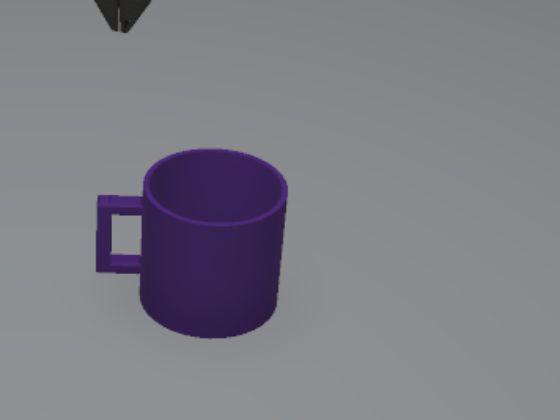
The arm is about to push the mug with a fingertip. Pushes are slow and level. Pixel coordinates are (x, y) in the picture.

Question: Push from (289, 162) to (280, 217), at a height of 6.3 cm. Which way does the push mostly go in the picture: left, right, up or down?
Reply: down

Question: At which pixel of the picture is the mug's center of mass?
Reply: (201, 251)

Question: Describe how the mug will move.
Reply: It slides, and turns clockwise by about 25° (seen from above).
